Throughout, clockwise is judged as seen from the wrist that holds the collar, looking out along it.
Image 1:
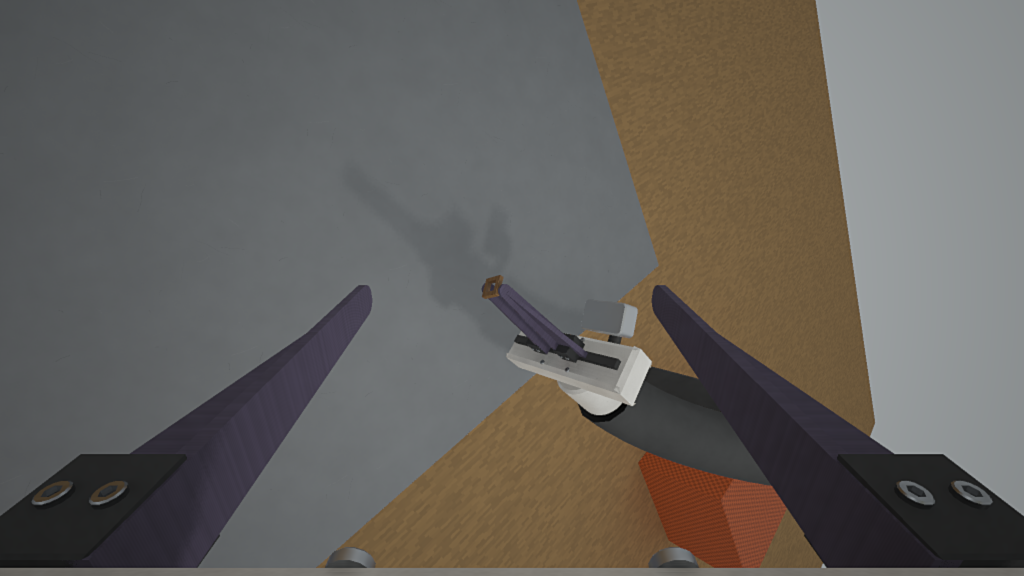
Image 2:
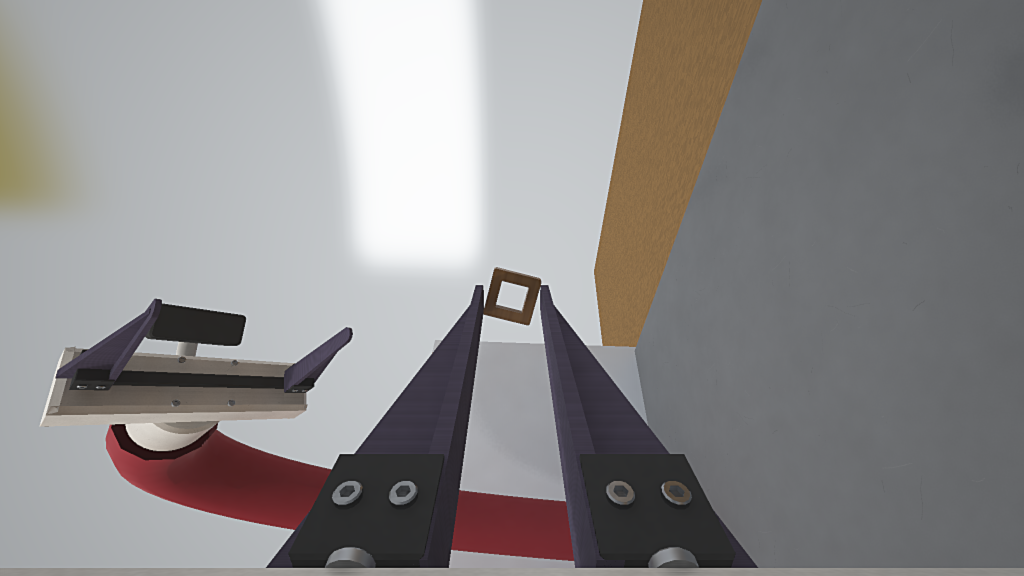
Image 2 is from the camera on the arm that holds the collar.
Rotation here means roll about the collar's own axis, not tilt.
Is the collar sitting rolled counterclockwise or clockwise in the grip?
Clockwise

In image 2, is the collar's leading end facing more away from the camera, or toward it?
Away
